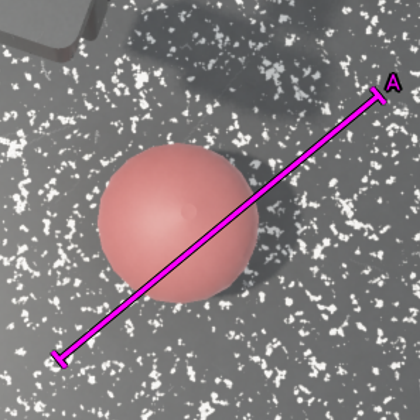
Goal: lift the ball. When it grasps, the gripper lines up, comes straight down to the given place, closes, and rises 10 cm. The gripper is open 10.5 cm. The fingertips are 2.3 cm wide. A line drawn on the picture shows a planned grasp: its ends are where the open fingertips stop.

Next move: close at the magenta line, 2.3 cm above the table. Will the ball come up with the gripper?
Yes.
